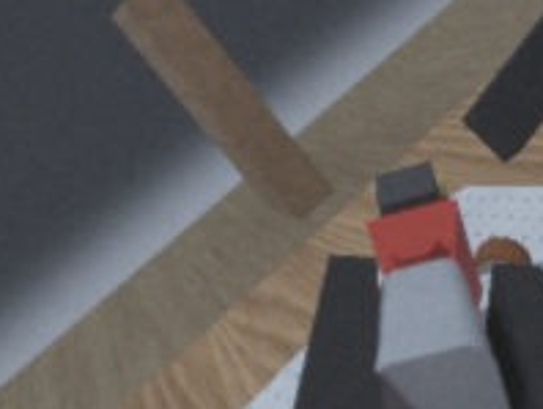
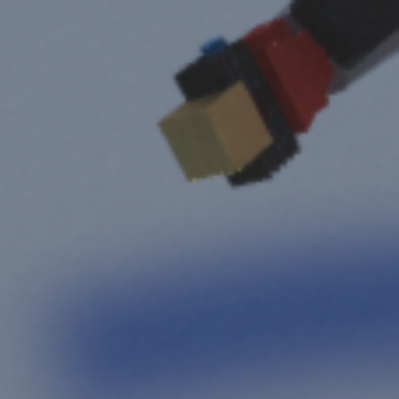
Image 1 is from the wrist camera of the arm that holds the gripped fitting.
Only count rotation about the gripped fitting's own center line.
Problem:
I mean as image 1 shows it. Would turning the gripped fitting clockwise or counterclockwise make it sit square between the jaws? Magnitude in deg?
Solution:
clockwise, 19 deg

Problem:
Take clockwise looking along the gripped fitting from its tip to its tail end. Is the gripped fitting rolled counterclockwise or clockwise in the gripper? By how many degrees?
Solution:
clockwise, 19 deg

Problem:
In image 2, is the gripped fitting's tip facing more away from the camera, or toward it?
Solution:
toward

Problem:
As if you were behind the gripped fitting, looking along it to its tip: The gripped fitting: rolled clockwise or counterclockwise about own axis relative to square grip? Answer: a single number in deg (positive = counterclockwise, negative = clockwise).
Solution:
19
